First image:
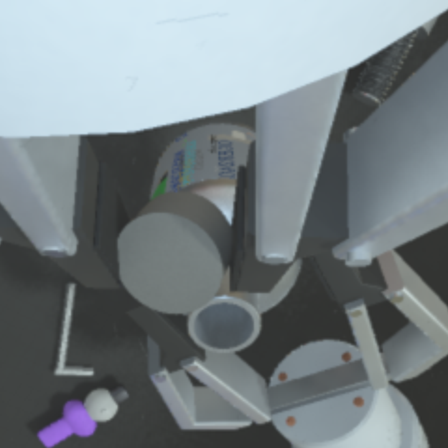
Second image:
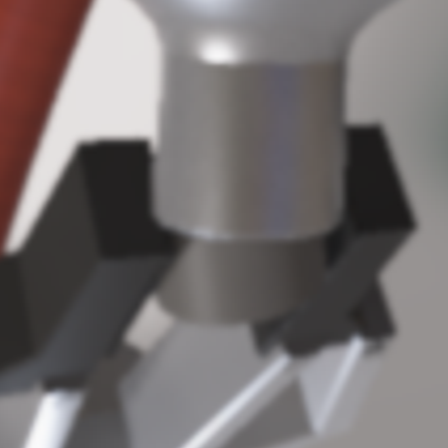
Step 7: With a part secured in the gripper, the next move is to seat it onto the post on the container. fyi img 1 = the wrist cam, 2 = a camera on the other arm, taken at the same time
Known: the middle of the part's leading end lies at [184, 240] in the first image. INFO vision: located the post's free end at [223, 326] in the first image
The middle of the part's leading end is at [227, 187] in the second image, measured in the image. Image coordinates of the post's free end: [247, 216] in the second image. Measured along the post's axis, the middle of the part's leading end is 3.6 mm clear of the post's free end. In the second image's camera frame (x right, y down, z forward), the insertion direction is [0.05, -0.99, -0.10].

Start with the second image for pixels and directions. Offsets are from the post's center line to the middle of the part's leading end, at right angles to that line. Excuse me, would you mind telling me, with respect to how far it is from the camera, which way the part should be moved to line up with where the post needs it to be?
Nearer the camera
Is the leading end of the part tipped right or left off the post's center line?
left
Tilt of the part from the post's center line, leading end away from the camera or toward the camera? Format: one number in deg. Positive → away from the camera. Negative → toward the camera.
-11.7
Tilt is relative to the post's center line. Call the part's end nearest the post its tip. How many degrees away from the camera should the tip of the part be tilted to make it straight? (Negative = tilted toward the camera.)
11.7°
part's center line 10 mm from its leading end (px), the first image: [173, 257]
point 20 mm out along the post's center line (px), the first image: [225, 376]
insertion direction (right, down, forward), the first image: [0.00, -0.63, 0.78]
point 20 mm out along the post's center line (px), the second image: [240, 386]
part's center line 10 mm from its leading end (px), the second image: [236, 251]
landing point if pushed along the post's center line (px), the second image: [228, 162]
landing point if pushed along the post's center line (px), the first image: [185, 232]
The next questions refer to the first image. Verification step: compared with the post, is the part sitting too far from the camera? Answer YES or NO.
NO
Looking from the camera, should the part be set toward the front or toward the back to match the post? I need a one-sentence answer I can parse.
It should be set toward the back.
